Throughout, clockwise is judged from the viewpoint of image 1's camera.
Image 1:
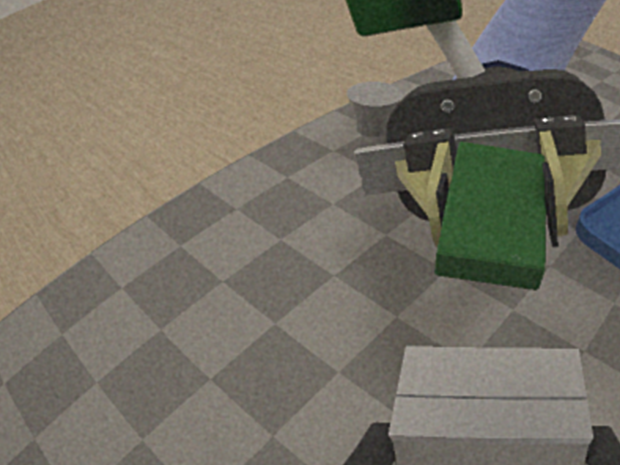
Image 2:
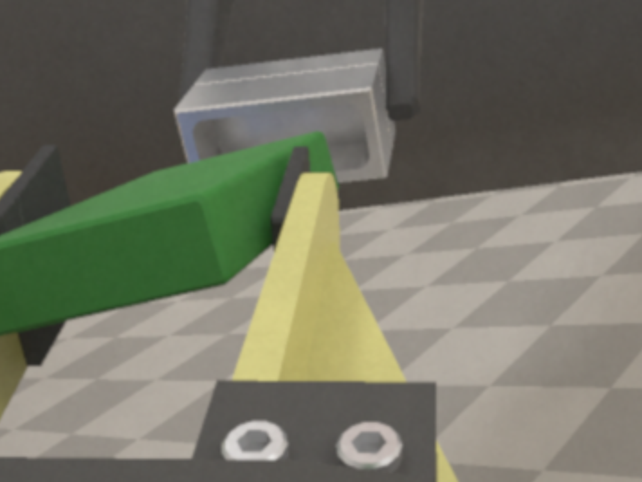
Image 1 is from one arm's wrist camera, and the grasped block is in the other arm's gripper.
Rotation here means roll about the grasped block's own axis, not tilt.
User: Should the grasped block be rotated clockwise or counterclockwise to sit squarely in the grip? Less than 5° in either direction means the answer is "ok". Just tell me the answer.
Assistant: counterclockwise

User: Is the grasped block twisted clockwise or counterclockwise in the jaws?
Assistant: clockwise
